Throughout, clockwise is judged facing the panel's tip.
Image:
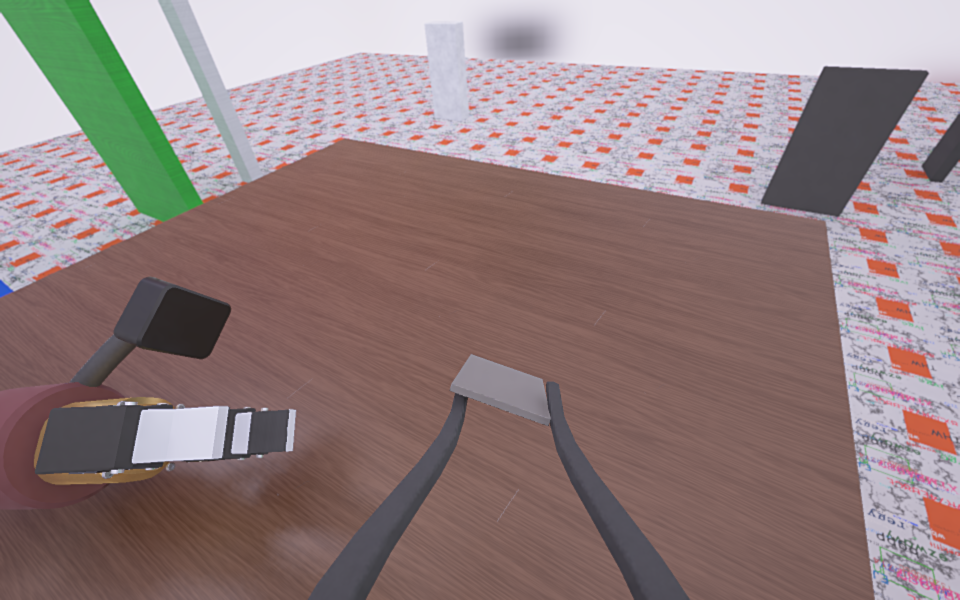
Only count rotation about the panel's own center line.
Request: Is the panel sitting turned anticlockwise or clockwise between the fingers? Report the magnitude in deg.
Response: Anticlockwise, 17 degrees
